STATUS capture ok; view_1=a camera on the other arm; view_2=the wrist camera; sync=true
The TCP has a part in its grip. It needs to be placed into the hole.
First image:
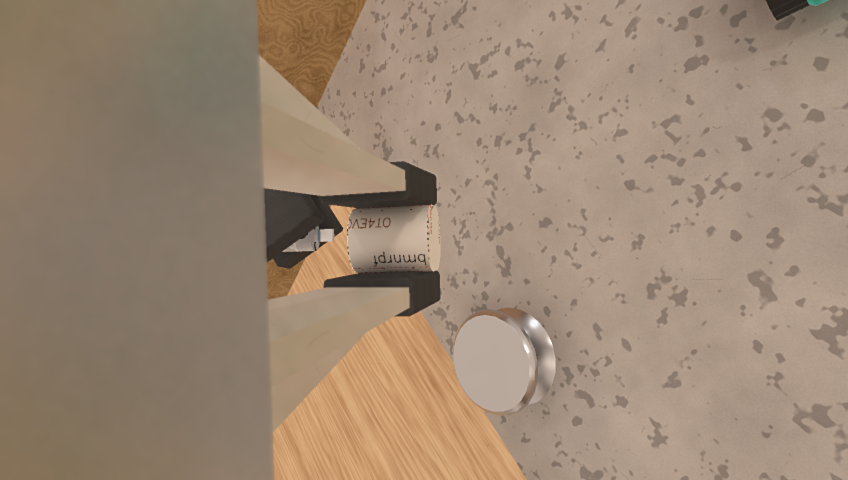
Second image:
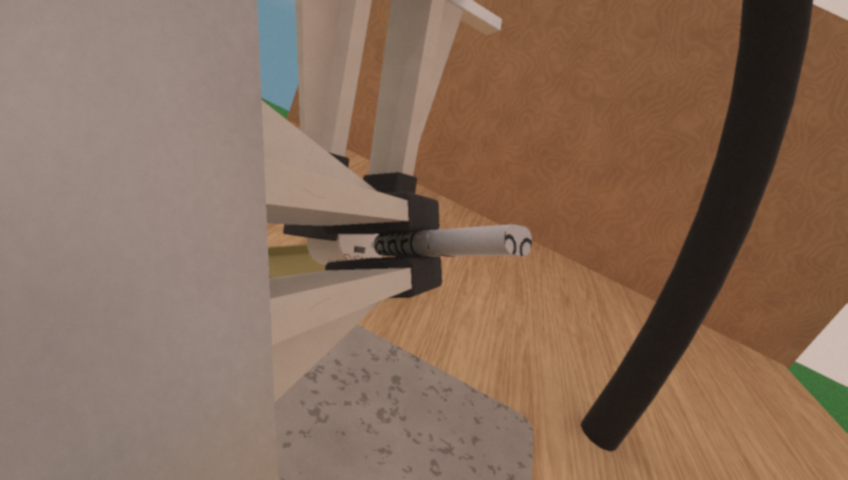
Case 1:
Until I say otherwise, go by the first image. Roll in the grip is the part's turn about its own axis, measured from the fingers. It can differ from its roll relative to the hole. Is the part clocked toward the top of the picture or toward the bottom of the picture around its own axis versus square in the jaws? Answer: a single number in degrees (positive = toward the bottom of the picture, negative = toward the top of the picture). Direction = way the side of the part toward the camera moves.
9
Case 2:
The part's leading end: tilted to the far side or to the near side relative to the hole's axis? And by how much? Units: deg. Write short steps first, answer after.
Leading end at (333, 235)
10 mm back along its center line: (304, 236)
If it were straight, that would be at (304, 236)
The difference has a component of 0.0 px to the far side
At about 1.29 px/mm, that's 0.0 / 1.29 = 0.0 mm
Its tail end leans asin(0.0 / 10) = 0° that way
Final answer: 0°
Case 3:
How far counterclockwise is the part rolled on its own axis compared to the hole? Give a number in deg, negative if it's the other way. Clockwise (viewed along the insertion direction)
1
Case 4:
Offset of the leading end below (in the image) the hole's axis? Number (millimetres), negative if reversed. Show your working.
Leading end at (333, 235), hole at (365, 236)
Gap along the axis ≈ 10.7 mm
Pushed straight in, it lands at (364, 234)
Its miss has a component of 2.2 px toward the top of the picture
Scale that way ≈ 3.07 px/mm
Offset = 2.2 / 3.07 = 0.7 mm
Final answer: -0.7
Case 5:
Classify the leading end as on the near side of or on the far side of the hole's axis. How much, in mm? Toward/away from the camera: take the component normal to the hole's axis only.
near side, 1.1 mm
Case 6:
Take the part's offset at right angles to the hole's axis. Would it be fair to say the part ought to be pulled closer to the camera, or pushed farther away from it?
pushed
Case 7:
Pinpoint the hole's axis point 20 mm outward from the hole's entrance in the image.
(308, 238)
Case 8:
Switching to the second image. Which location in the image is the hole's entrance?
(359, 249)
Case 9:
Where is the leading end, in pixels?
(375, 245)
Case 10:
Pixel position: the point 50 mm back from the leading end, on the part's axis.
(486, 241)
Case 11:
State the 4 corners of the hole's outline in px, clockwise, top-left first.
(354, 245), (365, 247), (364, 253), (353, 252)
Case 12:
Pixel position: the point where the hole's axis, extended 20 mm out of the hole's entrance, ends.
(393, 248)
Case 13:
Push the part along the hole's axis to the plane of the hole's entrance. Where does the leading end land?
(358, 246)
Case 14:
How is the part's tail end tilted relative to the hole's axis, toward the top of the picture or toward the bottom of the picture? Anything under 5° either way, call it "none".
none
